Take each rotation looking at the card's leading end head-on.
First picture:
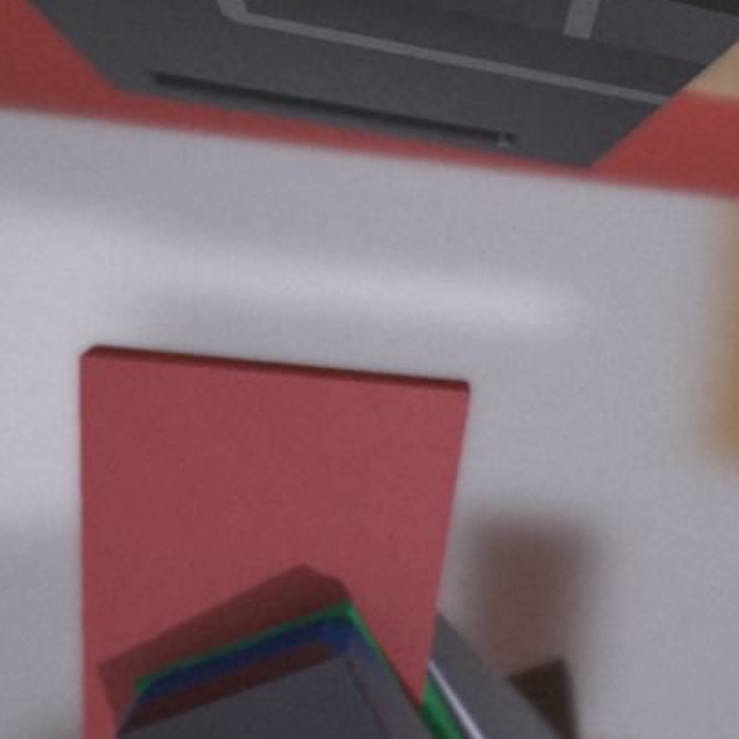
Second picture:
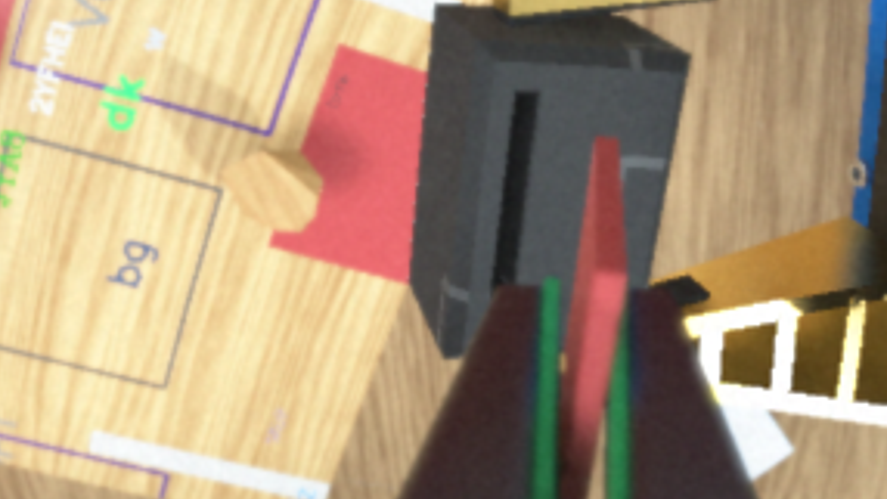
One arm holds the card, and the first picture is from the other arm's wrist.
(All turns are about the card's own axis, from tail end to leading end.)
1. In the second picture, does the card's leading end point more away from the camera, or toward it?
away
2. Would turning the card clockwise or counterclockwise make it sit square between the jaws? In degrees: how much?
6.4 degrees clockwise
